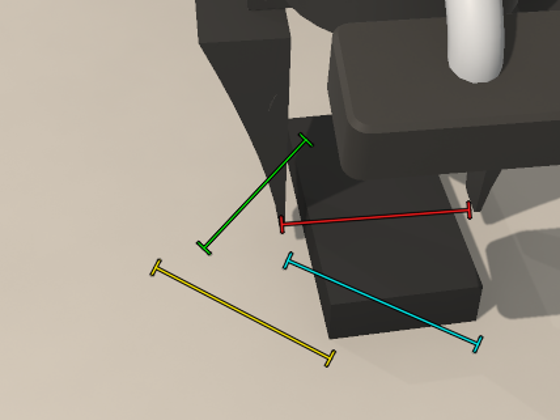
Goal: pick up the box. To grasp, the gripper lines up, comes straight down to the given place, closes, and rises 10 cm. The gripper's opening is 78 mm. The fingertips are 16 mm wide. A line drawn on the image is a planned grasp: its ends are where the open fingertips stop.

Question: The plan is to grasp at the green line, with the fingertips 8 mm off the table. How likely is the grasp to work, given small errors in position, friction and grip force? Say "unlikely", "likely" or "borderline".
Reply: unlikely
